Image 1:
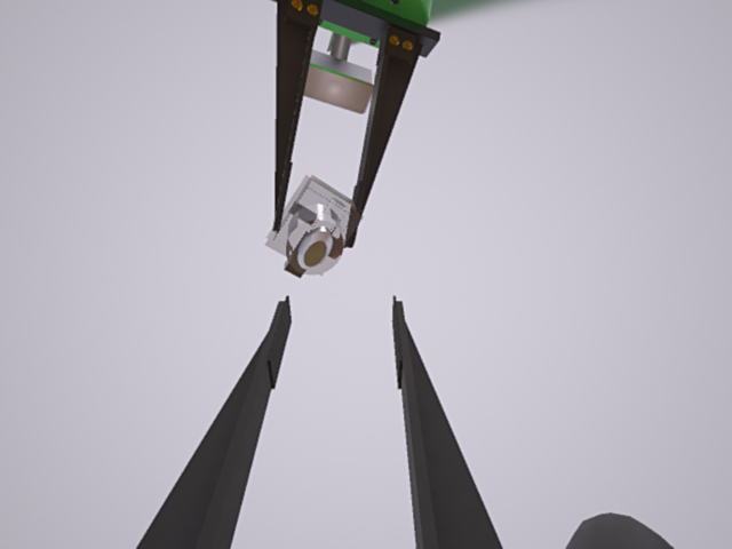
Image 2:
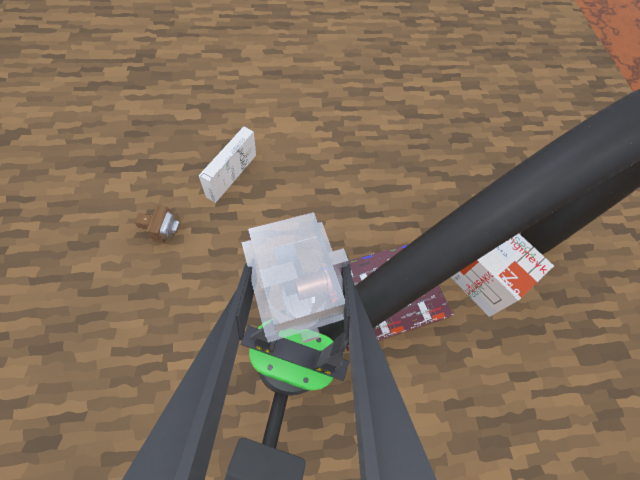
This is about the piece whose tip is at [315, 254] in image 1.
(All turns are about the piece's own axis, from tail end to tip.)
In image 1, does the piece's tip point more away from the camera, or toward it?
toward

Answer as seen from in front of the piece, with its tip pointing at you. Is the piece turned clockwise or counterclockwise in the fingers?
clockwise

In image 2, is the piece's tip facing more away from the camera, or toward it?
away
